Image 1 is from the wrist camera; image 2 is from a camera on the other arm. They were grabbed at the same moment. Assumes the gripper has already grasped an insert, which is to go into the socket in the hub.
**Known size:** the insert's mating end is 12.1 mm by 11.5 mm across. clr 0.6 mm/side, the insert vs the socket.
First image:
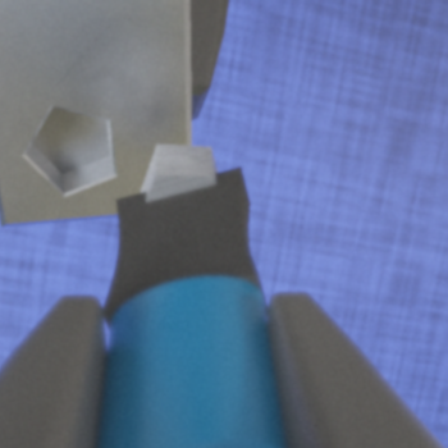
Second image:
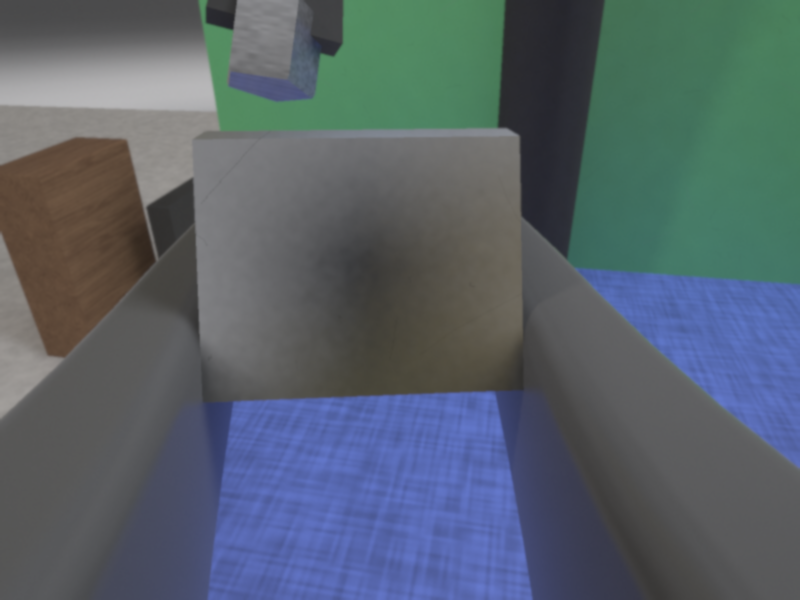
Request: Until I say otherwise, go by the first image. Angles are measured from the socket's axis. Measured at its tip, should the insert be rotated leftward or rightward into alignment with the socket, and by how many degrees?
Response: Leftward, 9°
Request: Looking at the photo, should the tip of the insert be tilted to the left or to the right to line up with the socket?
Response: To the left.
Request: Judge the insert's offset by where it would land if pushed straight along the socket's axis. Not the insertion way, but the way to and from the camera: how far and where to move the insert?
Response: 2.9 mm closer to the camera
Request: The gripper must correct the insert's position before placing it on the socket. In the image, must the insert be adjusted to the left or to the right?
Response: To the left
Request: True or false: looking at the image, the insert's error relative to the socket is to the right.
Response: True
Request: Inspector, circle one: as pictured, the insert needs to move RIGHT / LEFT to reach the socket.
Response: Left
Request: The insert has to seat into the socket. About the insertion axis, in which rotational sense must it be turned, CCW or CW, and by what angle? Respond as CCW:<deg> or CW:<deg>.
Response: CW:15
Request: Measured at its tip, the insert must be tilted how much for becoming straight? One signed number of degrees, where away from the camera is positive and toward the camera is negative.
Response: -2°
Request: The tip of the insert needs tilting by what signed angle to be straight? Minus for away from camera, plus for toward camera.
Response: +2°
